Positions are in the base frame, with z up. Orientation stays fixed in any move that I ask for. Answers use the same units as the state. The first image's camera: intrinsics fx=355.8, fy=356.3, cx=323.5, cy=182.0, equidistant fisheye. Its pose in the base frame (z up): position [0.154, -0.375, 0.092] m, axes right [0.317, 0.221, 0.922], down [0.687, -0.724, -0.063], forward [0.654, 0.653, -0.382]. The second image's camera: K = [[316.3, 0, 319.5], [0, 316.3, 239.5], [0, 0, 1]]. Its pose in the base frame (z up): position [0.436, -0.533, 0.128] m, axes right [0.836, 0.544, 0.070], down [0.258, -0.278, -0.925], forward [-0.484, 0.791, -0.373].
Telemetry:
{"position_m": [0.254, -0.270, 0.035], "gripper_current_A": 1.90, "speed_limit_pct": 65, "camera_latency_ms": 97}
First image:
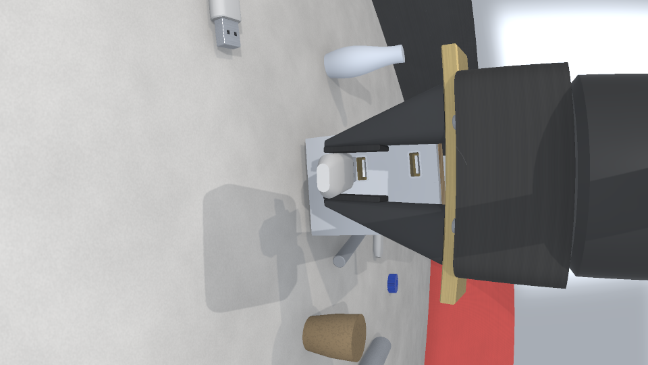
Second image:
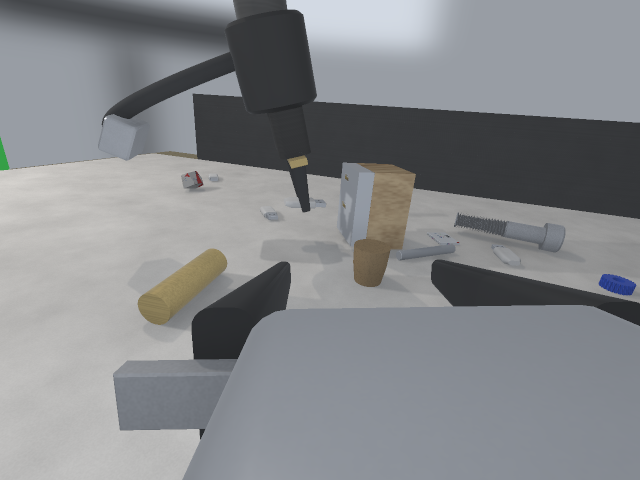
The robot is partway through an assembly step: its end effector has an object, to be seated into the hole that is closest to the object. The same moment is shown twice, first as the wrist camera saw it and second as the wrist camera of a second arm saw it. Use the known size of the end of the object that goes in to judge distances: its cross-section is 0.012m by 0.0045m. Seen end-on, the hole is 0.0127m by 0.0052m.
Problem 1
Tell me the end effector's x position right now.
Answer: 0.254 m
